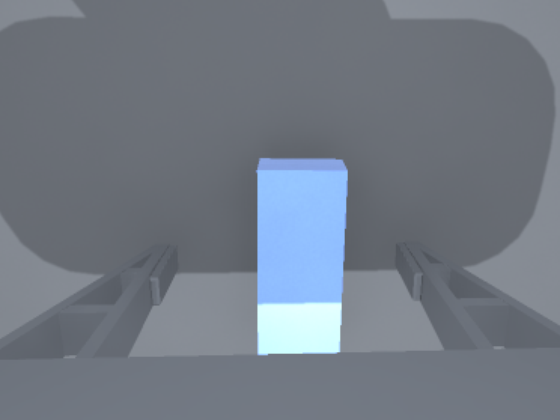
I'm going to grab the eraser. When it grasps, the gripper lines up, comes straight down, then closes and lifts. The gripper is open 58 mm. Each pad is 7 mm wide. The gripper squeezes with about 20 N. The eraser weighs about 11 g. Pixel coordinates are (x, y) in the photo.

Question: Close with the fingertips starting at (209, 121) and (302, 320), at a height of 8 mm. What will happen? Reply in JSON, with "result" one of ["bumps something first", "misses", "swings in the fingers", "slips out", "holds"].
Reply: {"result": "bumps something first"}
